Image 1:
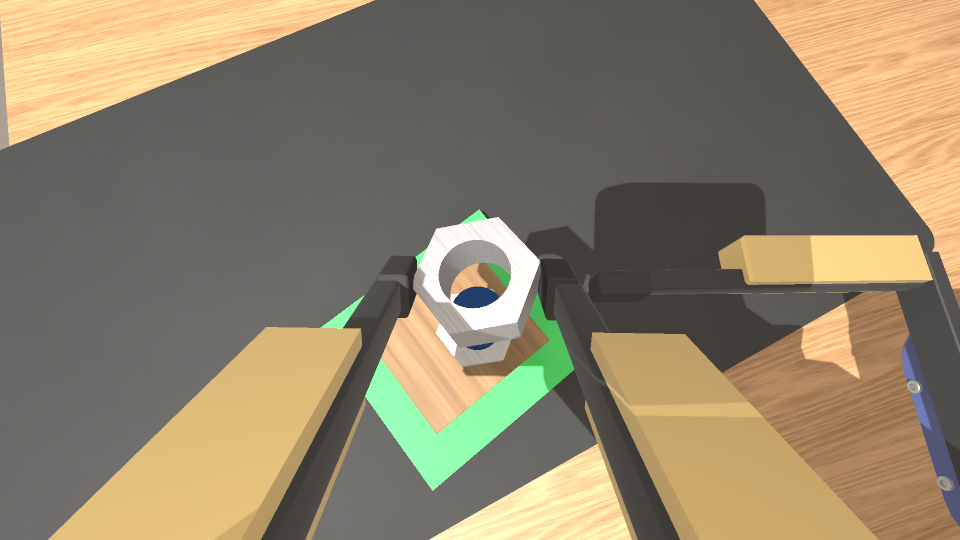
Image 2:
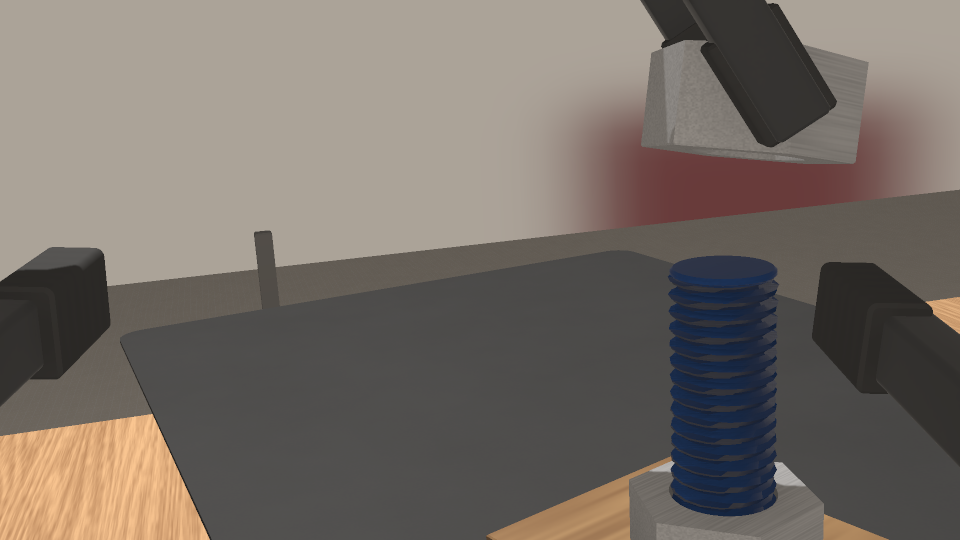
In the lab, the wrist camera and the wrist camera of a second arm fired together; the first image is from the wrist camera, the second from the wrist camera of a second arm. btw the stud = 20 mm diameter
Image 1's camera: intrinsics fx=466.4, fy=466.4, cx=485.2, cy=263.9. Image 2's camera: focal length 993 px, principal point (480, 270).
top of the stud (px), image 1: (477, 312)
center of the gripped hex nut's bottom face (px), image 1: (482, 292)
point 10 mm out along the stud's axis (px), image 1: (477, 308)
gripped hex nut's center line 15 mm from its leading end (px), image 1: (475, 275)
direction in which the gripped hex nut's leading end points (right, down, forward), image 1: [0.13, 0.38, 0.92]
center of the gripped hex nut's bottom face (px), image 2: (743, 154)
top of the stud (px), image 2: (722, 266)
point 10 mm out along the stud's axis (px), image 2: (722, 212)
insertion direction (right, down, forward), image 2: [0.06, 0.97, 0.23]
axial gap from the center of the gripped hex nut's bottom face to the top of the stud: 20 mm
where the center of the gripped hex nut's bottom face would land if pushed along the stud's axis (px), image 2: (743, 267)
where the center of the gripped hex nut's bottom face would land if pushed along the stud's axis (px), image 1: (481, 303)
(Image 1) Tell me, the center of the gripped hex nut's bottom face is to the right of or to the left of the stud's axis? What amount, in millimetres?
right, 2 mm
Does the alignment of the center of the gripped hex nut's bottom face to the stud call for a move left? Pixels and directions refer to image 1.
yes
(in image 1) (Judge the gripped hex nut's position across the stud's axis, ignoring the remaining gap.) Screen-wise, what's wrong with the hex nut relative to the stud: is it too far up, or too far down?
It's too far up on the screen.
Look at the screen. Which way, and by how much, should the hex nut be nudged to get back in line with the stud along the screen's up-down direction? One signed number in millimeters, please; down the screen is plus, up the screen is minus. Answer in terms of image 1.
+3 mm
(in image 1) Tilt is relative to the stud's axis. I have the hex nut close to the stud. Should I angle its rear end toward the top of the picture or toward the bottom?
Bottom
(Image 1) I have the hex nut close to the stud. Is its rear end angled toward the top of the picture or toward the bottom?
Top
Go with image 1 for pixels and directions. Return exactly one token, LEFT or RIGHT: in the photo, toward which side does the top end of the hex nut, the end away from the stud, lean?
LEFT
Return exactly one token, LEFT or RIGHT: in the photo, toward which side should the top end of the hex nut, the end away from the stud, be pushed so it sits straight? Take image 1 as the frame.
RIGHT
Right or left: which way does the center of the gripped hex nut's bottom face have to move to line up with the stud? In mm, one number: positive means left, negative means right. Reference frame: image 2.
4
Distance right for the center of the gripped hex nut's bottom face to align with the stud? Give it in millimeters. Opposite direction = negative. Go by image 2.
-4
